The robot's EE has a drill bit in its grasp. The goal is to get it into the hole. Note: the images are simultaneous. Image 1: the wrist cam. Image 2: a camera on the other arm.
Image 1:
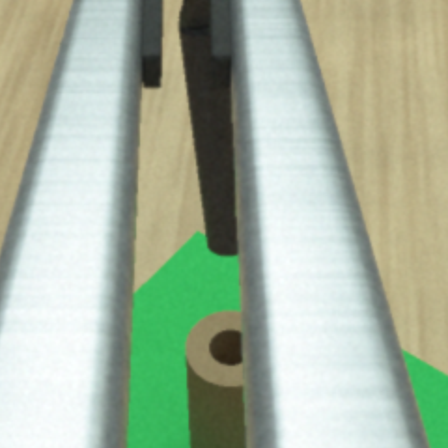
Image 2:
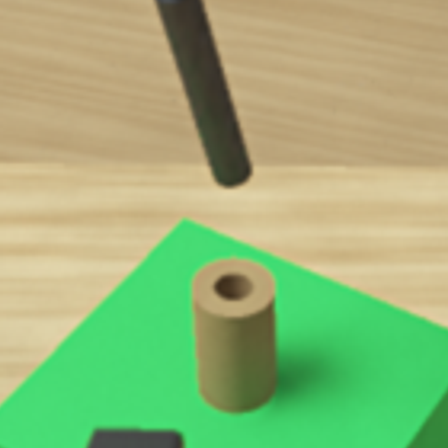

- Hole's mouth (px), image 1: (230, 347)
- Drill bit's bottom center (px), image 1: (229, 246)
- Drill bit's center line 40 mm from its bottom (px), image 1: (200, 21)
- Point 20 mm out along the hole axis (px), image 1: (229, 267)
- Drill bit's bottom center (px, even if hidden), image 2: (233, 176)
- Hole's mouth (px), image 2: (233, 286)
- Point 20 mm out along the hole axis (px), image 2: (230, 202)
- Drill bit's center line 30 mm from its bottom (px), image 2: (190, 37)
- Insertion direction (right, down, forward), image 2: [-0.06, 0.62, 0.78]
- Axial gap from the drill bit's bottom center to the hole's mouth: 25.7 mm
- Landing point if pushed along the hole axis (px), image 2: (237, 286)
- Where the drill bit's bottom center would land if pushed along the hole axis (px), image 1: (230, 350)

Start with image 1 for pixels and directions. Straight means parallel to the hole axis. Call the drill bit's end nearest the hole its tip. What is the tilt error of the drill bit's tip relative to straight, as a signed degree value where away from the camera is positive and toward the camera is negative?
-11.7°

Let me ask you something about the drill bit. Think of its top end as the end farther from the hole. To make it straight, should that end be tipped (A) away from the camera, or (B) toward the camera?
B

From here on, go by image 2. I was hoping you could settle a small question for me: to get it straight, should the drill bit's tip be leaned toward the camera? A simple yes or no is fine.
Yes
